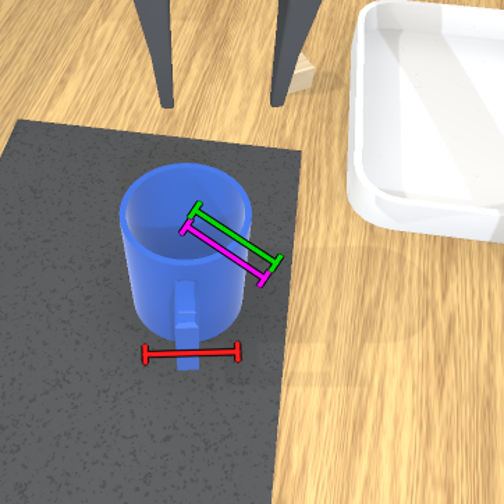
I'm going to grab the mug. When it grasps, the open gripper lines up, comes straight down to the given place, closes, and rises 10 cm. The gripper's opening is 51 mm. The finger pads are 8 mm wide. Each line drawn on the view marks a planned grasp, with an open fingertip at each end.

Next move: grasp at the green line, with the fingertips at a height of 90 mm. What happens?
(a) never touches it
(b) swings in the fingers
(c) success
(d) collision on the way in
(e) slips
a
